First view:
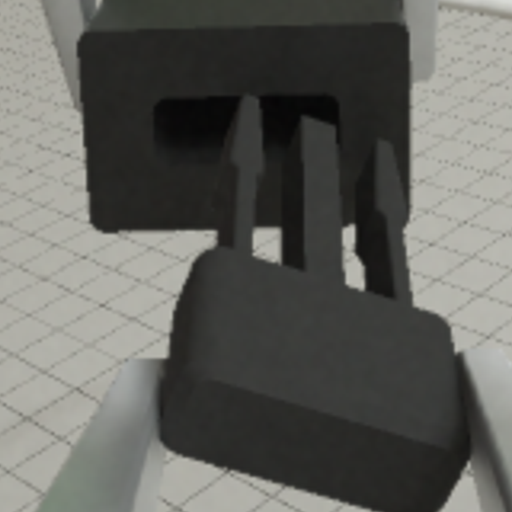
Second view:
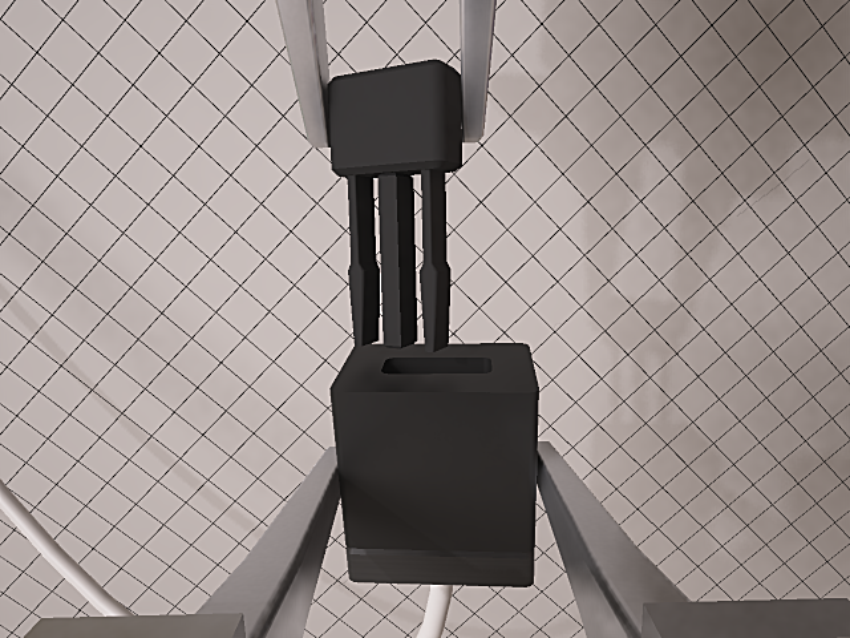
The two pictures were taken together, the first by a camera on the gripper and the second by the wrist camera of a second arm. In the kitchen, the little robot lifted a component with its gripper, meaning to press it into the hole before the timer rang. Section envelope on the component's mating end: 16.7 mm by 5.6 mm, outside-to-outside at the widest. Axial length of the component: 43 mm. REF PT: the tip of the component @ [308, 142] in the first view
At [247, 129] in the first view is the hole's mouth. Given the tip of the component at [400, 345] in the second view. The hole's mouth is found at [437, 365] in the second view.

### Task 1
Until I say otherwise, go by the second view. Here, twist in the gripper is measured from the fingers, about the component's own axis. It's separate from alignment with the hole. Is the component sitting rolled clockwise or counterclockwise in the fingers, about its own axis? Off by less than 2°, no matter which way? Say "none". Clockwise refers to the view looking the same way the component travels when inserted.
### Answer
clockwise

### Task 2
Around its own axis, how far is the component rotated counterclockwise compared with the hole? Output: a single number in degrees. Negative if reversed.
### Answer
-22.4

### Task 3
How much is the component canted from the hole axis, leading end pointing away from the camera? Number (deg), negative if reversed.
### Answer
-9.6

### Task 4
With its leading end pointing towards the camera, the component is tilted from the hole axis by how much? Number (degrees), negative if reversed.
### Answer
9.6

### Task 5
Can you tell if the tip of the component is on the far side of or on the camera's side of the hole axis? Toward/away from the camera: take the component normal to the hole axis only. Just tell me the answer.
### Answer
far side

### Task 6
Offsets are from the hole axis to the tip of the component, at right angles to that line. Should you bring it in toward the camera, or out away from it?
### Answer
In toward the camera

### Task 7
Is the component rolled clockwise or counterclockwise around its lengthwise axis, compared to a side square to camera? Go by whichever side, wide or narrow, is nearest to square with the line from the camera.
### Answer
clockwise

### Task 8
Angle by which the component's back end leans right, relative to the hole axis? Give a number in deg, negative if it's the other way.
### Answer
1.2

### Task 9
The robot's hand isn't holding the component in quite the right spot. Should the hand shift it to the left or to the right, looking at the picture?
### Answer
It should shift it to the right.
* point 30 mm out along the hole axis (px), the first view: [233, 256]
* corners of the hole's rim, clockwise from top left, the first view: [151, 98], [339, 93], [340, 161], [155, 166]
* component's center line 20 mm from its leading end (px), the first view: [311, 261]
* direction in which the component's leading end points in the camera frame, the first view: [-0.01, -0.42, 0.91]
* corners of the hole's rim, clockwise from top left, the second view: [386, 357], [491, 357], [492, 373], [379, 373]
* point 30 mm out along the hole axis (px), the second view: [430, 179]
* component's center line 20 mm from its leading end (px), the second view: [397, 222]
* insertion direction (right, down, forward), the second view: [0.03, 0.95, 0.32]
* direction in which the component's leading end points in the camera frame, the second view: [0.02, 0.99, 0.15]
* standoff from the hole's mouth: 3 mm
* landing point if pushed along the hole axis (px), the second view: [401, 364]
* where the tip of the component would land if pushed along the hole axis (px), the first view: [308, 131]

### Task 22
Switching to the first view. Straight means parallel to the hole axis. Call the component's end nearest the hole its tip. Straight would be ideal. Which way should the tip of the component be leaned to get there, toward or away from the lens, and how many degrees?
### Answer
Away from the lens, 9.6°
